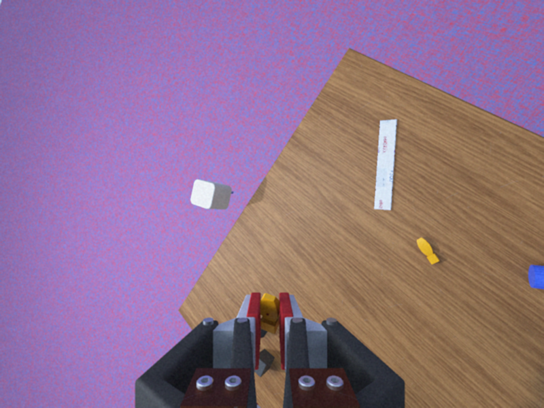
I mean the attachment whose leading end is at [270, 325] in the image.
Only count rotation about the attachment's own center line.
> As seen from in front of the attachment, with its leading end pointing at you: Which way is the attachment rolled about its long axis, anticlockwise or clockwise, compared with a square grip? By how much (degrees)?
anticlockwise, 23°
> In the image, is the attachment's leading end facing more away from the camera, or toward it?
away
